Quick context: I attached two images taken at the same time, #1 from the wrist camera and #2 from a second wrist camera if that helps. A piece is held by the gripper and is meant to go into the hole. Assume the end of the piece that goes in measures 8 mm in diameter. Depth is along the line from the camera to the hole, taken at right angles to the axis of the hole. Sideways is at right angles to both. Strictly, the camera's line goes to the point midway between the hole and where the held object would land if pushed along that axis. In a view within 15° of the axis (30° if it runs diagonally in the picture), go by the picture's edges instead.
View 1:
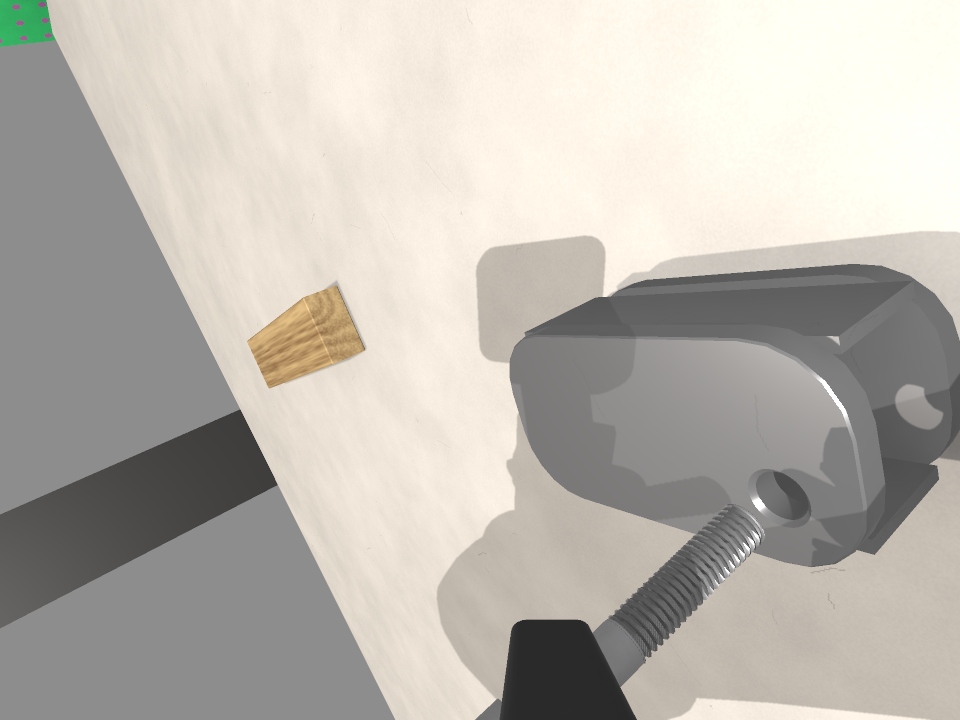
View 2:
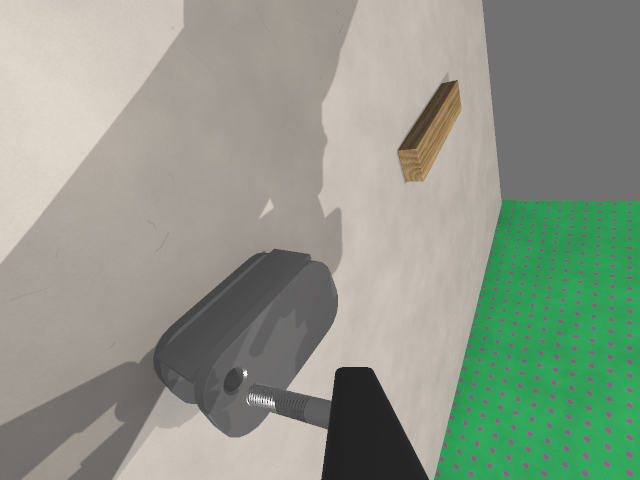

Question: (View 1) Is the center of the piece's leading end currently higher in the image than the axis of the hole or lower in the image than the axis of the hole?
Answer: higher
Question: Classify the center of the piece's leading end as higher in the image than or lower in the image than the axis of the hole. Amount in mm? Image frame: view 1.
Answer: 1 mm higher
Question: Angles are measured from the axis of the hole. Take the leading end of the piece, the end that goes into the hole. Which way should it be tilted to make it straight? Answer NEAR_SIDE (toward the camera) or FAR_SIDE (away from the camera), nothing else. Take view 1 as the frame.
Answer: FAR_SIDE
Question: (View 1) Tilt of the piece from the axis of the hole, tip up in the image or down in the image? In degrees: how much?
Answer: 2° up
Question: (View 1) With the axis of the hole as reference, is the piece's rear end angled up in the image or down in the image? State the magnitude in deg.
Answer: 2° down
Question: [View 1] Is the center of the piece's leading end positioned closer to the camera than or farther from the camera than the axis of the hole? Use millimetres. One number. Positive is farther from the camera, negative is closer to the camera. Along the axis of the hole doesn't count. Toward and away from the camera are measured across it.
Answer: -2
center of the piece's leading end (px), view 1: (744, 522)
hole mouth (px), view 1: (778, 498)
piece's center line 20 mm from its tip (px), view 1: (662, 603)
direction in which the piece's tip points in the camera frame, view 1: [0.77, -0.53, 0.35]
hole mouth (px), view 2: (235, 380)
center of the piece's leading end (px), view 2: (254, 394)
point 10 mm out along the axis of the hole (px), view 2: (252, 390)
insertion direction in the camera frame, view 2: [-0.78, -0.09, 0.62]
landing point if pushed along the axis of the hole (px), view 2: (236, 383)
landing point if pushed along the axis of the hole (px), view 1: (779, 490)
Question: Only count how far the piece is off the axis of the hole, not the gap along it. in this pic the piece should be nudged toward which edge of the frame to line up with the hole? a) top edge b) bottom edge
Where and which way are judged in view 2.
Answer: a
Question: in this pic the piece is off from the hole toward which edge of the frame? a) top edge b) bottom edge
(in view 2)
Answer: b
